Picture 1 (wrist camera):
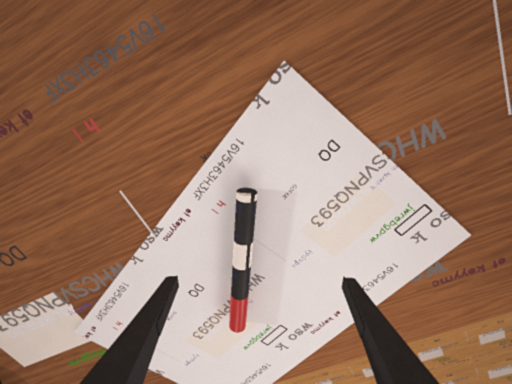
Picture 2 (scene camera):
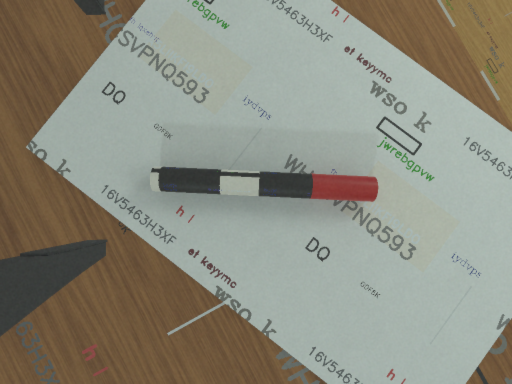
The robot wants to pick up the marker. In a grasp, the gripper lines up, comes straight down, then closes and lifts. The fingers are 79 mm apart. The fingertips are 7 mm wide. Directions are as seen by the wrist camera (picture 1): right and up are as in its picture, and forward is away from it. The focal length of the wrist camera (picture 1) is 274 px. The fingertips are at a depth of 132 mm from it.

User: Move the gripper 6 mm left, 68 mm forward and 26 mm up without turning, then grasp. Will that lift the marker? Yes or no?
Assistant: No
